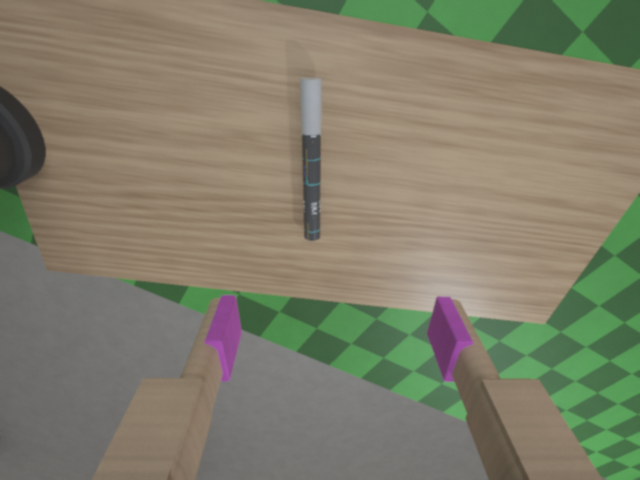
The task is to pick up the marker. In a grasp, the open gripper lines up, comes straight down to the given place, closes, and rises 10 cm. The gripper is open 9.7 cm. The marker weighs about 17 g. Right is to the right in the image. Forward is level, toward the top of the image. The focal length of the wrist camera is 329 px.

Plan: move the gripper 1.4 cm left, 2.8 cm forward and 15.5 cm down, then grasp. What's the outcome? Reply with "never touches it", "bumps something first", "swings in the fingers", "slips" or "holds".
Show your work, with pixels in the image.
Open fingertips: [255, 160] and [368, 161]
Their height above the table: 0.8 cm
Way in: clear.
The fingers overlap it by 0.8 cm from their tips.
Width at the pads: 1.5 cm
Once gripped, the pads press on it about 5° from head-on.
Weight: about 17 g
Center of mass: [311, 167], 0.6 cm horizontally from the middle of where it's gripped
The pads can hold that.
Answer: holds

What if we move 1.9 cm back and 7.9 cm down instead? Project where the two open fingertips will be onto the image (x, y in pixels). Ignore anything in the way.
[264, 255] and [395, 256]

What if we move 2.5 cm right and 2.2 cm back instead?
[291, 344] and [469, 345]

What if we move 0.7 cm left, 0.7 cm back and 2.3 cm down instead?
[236, 295] and [404, 295]

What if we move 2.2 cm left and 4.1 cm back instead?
[210, 367] and [379, 367]
